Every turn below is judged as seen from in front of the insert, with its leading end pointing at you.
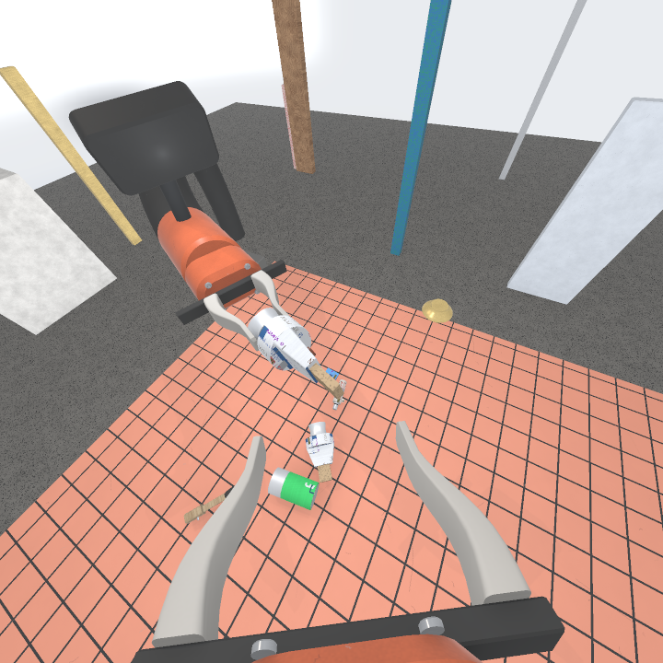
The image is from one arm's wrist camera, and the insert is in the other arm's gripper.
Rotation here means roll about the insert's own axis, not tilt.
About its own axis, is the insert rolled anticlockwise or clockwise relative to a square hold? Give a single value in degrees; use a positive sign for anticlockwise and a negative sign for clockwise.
11
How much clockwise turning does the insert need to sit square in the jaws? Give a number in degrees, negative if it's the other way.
11
